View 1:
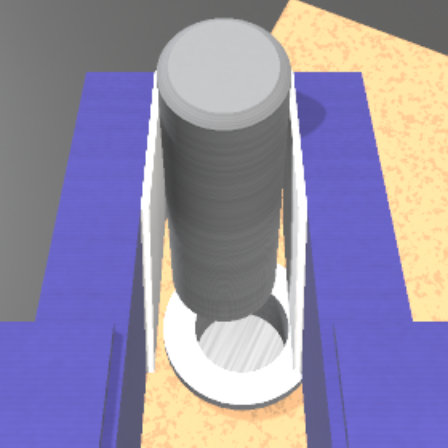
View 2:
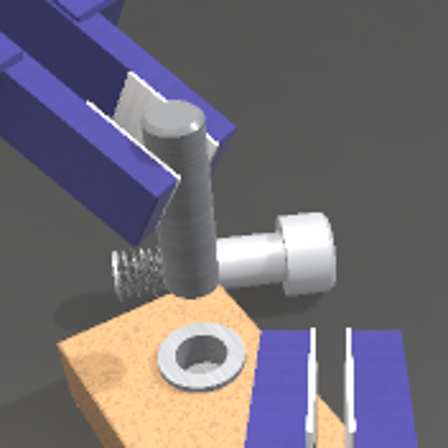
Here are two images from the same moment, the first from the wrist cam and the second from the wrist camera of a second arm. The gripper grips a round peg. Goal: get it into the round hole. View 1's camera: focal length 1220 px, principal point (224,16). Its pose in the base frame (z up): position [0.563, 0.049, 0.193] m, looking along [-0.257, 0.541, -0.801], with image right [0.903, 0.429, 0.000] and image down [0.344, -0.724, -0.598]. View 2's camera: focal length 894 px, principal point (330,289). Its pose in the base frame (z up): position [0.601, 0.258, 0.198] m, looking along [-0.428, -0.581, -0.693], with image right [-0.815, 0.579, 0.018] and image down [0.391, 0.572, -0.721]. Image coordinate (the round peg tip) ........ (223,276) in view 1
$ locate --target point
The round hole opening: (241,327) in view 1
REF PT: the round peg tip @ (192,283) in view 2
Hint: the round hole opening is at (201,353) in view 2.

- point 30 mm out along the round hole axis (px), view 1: (244,232)
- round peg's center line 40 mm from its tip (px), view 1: (223,111)
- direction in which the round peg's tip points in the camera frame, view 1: [0.00, 0.60, 0.80]
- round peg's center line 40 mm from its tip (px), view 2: (176,147)
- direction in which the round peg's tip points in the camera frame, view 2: [-0.02, 0.72, 0.69]
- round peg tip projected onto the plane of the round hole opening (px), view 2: (200,344)
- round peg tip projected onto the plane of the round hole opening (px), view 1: (224,341)

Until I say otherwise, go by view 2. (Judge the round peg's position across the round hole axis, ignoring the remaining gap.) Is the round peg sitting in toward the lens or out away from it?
out

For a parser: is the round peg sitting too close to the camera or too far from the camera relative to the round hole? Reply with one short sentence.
It is too far from the camera.
